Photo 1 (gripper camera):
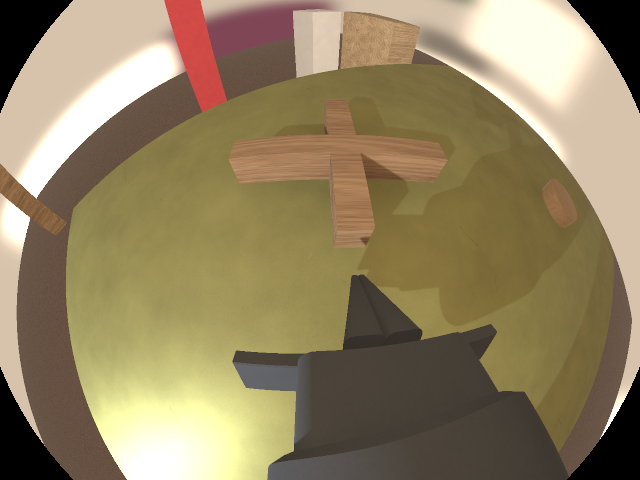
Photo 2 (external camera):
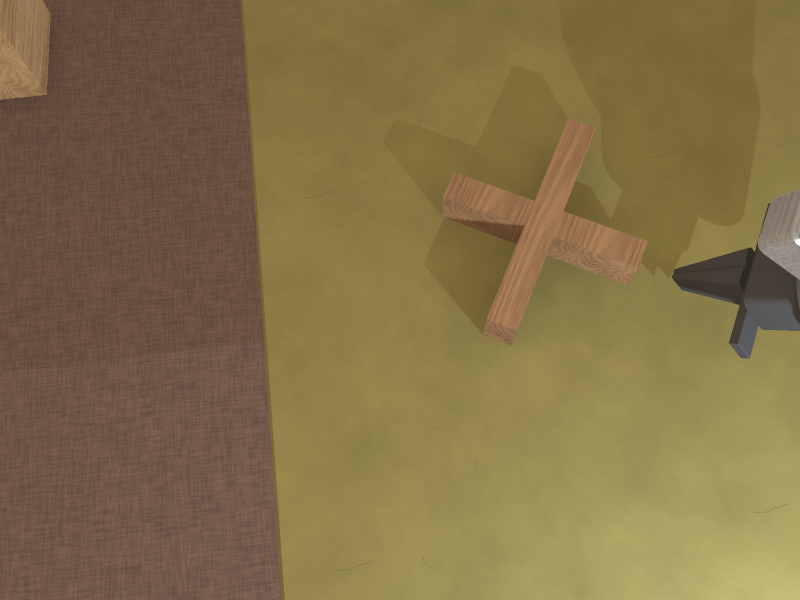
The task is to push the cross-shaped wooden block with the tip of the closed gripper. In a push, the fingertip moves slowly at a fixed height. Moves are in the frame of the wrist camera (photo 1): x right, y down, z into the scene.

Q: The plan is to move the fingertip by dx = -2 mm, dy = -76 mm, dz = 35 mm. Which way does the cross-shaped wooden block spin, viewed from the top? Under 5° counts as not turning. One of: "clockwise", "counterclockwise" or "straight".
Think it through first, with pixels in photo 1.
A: The push goes from (356, 286) to (345, 170).
In photo 1, it goes mostly up.
The center of mass is at (342, 157).
The push's line passes through the center of mass.
Pushing up, through the center of mass, slides it with almost no turn.
Answer: straight

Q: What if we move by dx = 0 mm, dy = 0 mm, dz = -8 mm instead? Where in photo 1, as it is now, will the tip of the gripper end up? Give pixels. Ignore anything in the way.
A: (359, 289)
